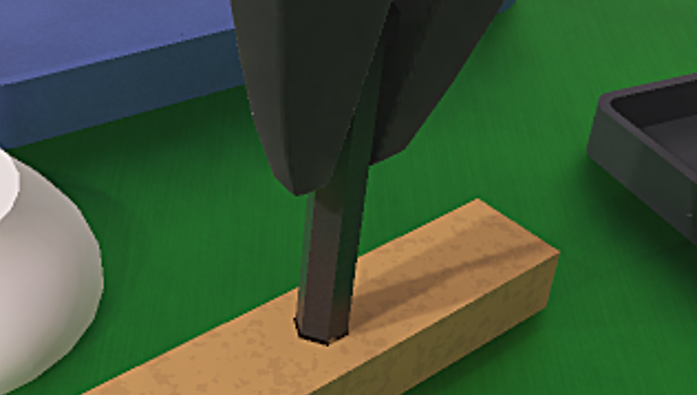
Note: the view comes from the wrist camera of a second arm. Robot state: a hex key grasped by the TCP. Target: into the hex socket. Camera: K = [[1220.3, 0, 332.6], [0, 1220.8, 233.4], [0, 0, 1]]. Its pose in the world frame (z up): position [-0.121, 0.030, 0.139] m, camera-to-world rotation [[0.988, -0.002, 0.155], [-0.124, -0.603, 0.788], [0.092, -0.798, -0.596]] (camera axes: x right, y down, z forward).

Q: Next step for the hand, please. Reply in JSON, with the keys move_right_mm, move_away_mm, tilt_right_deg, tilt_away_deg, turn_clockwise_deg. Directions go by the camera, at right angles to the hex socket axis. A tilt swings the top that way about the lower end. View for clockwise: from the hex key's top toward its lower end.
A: {"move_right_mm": 0.0, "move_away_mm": 0.0, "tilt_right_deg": 0, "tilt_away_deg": 0, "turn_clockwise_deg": 0}
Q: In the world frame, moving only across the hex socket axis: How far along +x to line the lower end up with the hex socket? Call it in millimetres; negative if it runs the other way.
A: 0.0
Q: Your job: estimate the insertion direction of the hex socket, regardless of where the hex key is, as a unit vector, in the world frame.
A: [0.00, 0.00, -1.00]
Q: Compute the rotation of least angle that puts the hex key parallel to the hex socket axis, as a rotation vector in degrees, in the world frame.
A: [0, 0, 0]
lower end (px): (321, 325)
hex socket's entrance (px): (321, 326)
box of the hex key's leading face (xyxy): [299, 310, 343, 340]
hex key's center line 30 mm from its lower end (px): (339, 167)
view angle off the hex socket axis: 49.1 deg
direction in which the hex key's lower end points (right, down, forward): [-0.09, 0.80, 0.60]
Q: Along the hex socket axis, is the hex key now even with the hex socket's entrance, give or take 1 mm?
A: yes
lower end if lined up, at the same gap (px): (321, 325)
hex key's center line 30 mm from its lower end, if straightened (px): (339, 167)
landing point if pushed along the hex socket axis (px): (321, 326)
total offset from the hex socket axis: 0.0 mm
